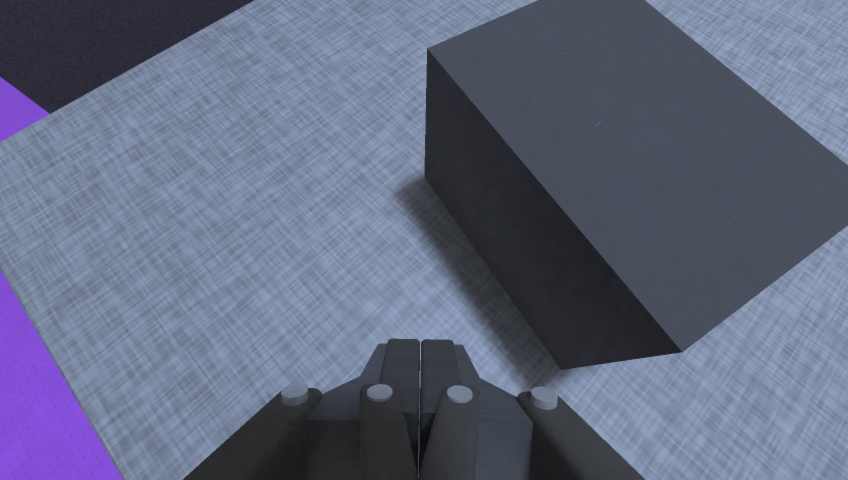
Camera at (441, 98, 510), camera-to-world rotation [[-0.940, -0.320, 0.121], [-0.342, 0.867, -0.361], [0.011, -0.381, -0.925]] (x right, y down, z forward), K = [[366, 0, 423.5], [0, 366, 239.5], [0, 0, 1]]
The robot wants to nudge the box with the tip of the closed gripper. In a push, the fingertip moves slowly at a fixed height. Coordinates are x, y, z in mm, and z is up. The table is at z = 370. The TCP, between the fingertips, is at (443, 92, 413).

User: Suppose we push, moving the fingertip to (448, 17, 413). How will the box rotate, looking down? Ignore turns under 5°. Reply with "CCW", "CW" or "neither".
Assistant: CW

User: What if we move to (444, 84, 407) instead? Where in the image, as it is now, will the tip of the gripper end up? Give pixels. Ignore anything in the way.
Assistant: (425, 337)
